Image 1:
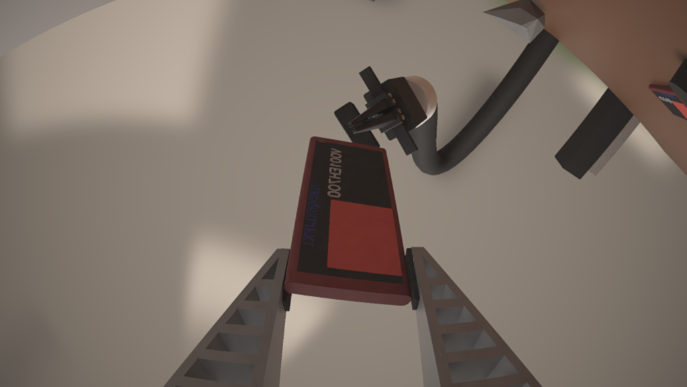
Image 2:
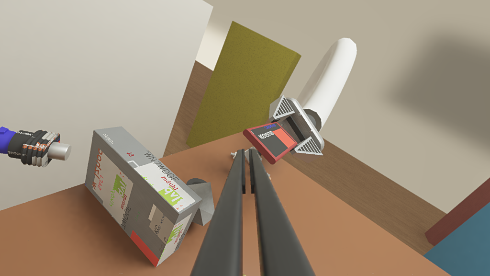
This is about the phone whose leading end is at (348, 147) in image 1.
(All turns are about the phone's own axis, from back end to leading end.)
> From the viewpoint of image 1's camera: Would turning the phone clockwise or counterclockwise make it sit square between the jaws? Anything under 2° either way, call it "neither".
counterclockwise
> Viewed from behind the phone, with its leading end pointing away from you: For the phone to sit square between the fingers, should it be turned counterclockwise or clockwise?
counterclockwise
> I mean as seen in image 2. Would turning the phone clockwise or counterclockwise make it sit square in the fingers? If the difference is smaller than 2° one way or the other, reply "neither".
clockwise
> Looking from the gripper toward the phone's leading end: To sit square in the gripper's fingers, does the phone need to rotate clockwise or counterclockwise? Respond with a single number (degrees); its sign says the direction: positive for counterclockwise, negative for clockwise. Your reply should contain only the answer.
+12.0
